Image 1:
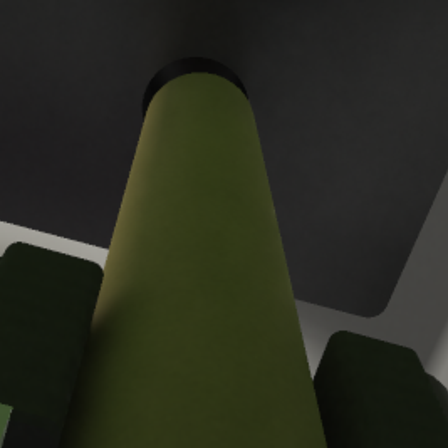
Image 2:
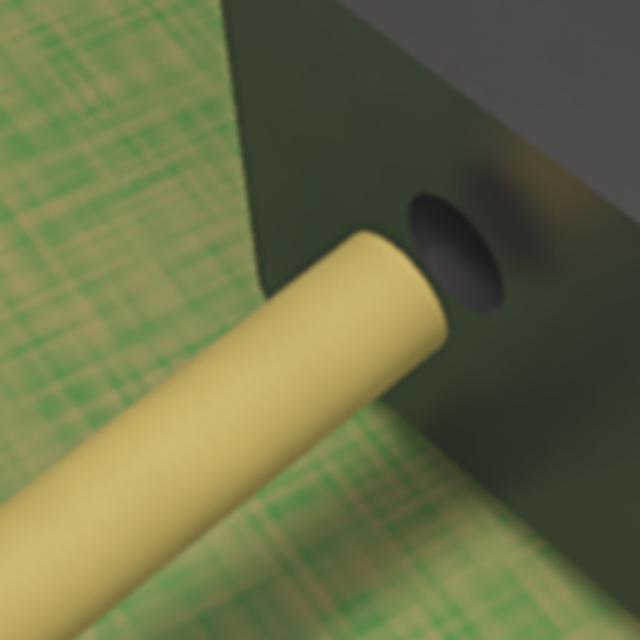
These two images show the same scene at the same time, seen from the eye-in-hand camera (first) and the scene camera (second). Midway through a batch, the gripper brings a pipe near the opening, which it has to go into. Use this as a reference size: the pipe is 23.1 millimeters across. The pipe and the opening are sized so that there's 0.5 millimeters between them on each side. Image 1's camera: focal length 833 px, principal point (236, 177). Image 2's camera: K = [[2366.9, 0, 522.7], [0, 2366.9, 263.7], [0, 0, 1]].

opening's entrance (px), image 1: (195, 109)
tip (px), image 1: (200, 126)
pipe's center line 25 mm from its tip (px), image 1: (199, 162)
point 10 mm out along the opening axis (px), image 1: (195, 123)
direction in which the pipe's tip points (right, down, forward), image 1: [-0.03, -0.32, 0.95]
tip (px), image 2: (397, 290)
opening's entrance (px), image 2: (455, 254)
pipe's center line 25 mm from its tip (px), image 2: (284, 379)
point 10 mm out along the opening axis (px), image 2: (411, 285)
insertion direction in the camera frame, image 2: [0.73, -0.51, 0.46]
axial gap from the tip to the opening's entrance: 12 mm
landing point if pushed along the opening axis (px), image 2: (452, 252)
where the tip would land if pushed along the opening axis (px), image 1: (200, 109)
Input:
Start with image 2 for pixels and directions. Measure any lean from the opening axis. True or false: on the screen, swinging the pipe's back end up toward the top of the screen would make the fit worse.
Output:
False
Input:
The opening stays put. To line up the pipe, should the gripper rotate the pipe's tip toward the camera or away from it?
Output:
Rotate the tip 2° away from the camera.
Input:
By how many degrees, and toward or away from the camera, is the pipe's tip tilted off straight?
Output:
2 degrees, toward the camera.
